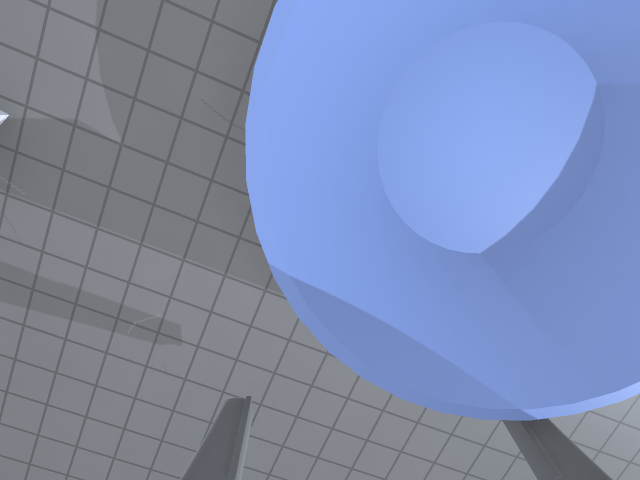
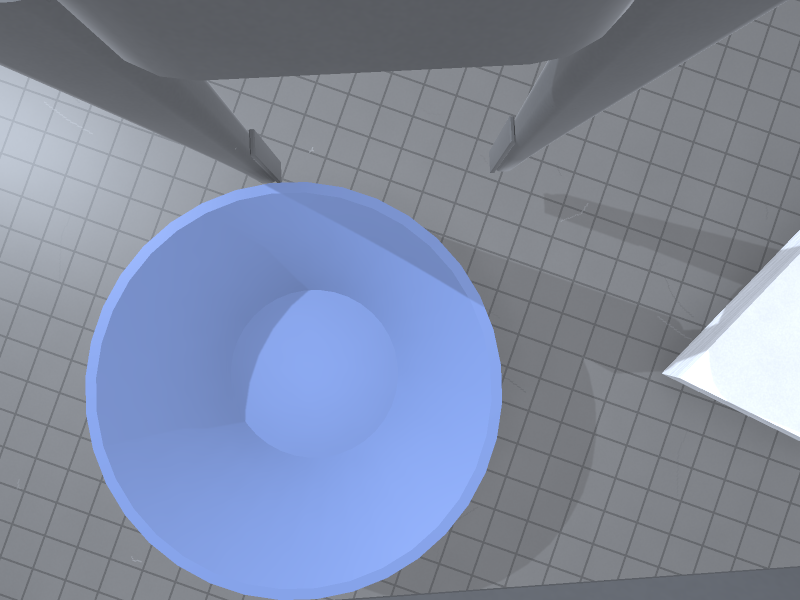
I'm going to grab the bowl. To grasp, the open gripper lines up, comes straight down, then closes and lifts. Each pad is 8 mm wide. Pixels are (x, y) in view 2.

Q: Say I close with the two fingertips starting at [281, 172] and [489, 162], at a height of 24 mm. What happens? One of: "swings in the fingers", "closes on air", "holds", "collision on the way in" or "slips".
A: closes on air
